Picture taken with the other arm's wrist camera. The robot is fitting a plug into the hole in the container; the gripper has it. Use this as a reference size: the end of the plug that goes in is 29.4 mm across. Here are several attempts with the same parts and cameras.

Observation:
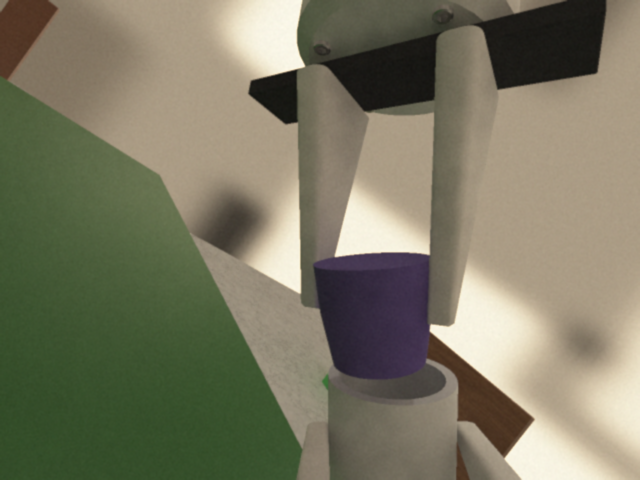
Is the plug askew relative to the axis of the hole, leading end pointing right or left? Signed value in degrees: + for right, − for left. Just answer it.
+4
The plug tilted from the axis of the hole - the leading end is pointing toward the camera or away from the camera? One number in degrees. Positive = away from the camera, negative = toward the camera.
+2
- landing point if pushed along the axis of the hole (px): [378, 383]
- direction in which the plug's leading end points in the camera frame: [0.08, 0.99, 0.07]
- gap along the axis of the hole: 7 mm

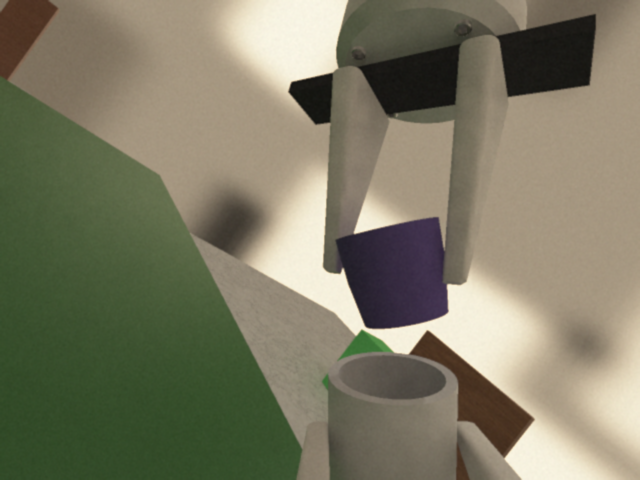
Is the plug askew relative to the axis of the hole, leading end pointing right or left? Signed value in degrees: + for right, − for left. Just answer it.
+13
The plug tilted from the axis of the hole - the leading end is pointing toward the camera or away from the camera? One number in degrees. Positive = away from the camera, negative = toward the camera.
-5
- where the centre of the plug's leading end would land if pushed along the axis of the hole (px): [405, 367]
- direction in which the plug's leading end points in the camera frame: [0.21, 0.98, -0.07]
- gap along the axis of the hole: 15 mm

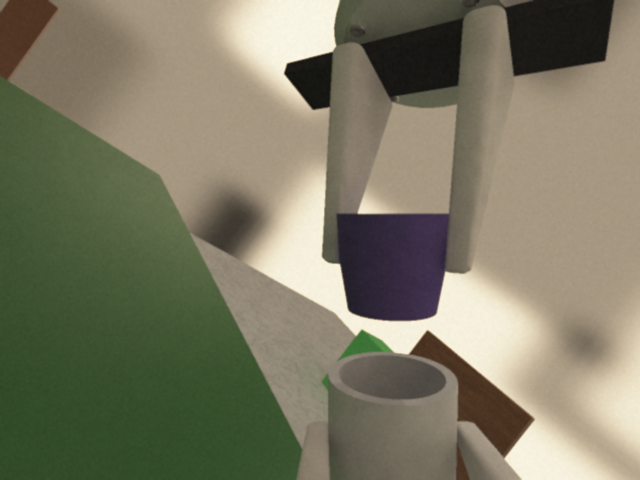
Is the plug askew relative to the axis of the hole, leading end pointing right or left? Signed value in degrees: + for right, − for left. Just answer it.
0
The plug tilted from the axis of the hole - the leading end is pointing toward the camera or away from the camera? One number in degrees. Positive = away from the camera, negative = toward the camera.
0
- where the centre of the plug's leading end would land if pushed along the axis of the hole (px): [390, 374]
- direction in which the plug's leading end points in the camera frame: [0.00, 1.00, 0.06]
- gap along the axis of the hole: 19 mm

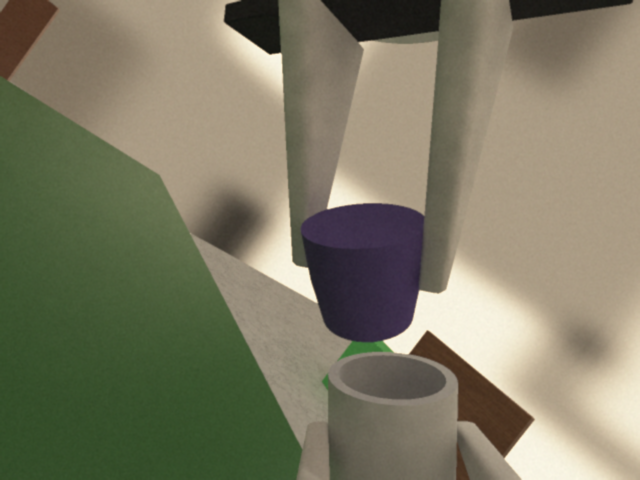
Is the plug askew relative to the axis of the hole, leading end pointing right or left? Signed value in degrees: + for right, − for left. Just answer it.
+2
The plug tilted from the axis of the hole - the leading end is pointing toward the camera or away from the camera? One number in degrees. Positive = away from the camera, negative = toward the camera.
+20
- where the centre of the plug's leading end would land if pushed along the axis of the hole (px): [367, 377]
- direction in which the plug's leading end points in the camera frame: [0.09, 0.92, 0.38]
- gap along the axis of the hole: 18 mm

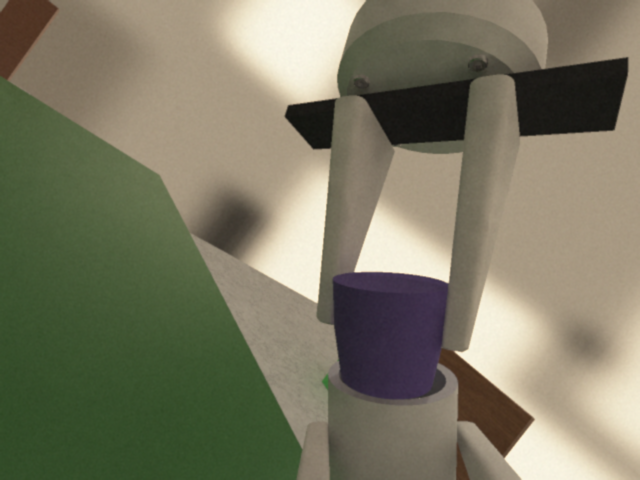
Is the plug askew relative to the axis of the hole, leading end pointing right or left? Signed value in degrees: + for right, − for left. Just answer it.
-2
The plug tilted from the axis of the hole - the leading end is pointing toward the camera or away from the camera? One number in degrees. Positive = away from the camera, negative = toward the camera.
0
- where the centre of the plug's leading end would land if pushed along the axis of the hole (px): [385, 379]
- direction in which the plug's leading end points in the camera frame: [-0.03, 1.00, 0.07]
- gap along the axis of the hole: 1 mm

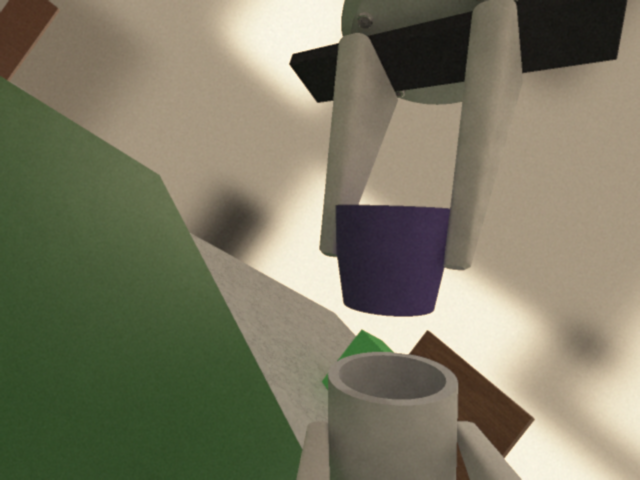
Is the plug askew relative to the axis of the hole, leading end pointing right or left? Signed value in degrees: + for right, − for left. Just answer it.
-2
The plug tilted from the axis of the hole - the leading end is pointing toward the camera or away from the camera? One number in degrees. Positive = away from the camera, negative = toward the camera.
-1
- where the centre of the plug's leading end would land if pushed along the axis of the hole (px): [387, 377]
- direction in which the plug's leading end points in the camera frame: [-0.04, 1.00, 0.05]
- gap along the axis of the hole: 20 mm

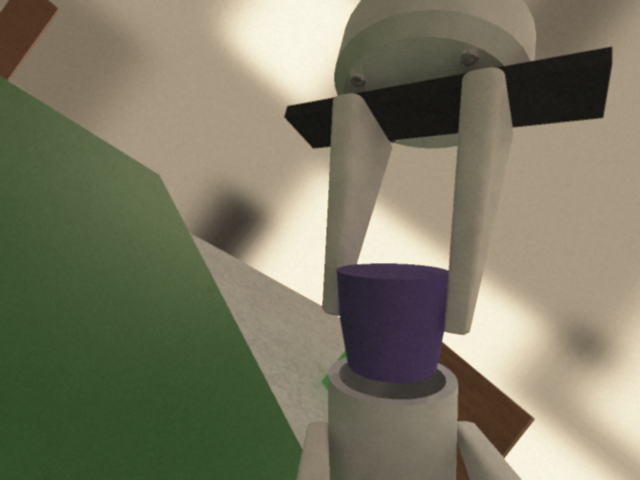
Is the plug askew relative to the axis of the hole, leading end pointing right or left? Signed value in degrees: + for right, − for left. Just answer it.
0
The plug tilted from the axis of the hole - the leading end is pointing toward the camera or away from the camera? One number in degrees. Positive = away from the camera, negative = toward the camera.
0
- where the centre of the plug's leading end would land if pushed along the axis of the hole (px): [391, 374]
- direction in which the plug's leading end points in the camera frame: [0.00, 1.00, 0.06]
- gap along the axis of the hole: 3 mm
